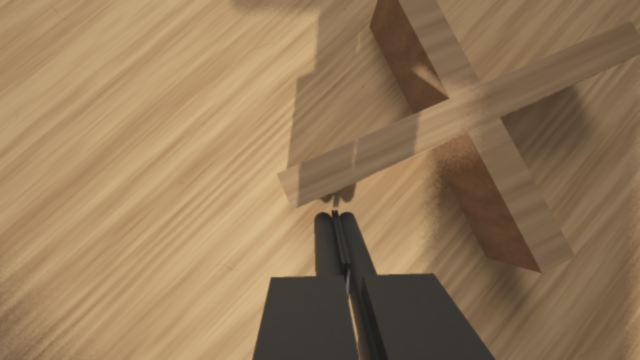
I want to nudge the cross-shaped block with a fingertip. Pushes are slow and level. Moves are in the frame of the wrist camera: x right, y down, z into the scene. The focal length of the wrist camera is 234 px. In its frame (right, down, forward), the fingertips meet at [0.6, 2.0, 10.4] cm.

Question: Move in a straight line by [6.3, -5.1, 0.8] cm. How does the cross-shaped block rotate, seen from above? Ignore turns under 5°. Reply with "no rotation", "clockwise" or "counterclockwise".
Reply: no rotation

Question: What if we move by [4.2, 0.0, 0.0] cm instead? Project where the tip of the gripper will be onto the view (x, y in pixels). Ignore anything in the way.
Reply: [429, 225]
